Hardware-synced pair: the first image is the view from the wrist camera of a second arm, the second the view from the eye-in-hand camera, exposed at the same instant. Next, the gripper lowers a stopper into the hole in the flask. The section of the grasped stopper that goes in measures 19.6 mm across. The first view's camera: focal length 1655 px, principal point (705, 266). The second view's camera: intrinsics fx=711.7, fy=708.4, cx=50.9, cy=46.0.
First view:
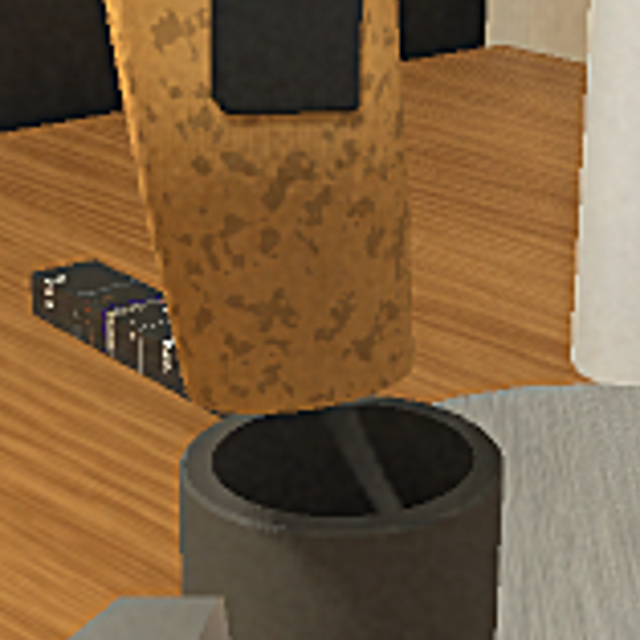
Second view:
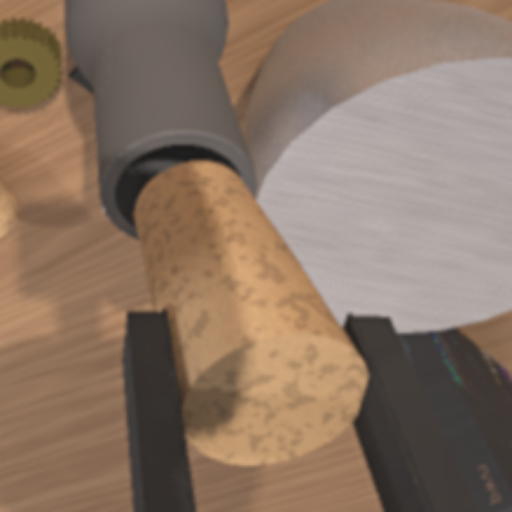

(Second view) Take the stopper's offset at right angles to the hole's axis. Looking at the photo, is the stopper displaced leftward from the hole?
No
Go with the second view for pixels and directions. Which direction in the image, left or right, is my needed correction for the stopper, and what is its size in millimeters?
Left, 1.5 mm
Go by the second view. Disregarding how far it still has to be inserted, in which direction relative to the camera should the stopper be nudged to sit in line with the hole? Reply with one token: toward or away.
away
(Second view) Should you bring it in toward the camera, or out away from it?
Out away from it
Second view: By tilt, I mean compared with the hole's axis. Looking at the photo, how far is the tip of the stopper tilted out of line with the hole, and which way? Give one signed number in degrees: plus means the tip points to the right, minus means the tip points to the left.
-8°
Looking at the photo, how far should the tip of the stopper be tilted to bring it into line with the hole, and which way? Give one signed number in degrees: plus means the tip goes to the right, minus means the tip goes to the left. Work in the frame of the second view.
8°
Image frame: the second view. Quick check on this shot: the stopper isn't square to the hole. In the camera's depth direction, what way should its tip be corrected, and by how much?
Toward the camera, 4°
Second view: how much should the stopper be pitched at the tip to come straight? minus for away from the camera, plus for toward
+4°
